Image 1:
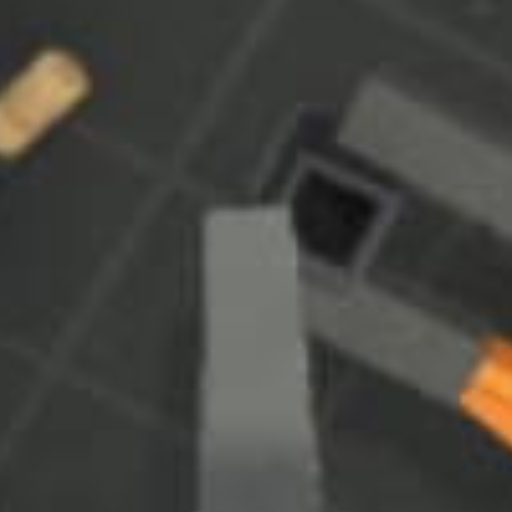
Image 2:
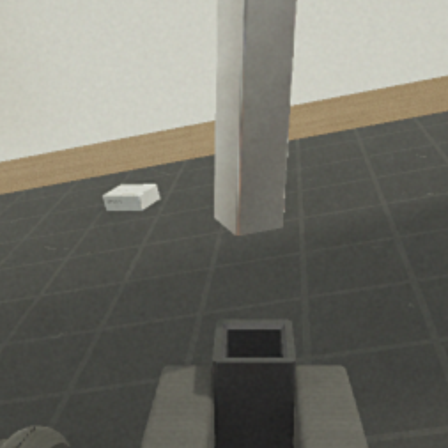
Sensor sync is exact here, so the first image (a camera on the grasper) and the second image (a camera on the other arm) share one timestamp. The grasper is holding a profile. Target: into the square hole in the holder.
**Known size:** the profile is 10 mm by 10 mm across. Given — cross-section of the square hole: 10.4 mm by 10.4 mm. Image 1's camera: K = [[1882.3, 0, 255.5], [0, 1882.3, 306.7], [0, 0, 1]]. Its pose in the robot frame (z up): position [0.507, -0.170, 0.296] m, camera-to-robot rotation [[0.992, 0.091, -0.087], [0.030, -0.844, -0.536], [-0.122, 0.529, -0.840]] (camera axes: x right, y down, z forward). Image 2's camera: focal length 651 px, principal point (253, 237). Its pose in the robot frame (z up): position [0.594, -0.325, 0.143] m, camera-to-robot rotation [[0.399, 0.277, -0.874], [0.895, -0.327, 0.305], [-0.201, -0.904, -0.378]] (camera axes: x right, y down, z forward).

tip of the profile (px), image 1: (250, 247)
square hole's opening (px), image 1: (328, 222)
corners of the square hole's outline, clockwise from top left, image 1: (311, 172), (381, 206), (344, 272), (275, 238)
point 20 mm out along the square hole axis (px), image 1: (329, 276)
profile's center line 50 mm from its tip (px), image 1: (256, 414)
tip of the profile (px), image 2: (248, 221)
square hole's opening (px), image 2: (254, 339)
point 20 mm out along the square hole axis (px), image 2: (254, 240)
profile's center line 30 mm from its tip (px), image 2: (254, 59)
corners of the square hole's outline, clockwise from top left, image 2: (227, 325), (280, 325), (283, 355), (225, 355)
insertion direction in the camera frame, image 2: [0.00, 0.92, 0.39]
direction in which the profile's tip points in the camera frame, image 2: [-0.04, 0.91, 0.42]
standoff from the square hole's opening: 19.6 mm
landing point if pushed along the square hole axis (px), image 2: (248, 312)
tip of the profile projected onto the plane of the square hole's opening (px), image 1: (255, 196)
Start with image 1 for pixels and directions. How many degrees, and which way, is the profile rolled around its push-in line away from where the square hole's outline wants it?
28° counterclockwise.
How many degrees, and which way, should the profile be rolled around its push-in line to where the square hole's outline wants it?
28° clockwise.
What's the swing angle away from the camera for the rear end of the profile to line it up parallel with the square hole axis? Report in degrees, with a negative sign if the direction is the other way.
+1
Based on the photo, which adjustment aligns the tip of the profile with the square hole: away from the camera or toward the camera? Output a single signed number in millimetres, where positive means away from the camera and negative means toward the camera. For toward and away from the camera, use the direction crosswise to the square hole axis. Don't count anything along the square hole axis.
+3.2
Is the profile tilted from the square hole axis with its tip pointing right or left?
left
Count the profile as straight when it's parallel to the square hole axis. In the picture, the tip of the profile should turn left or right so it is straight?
right
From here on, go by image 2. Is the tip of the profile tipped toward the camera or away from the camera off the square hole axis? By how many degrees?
away, 2°
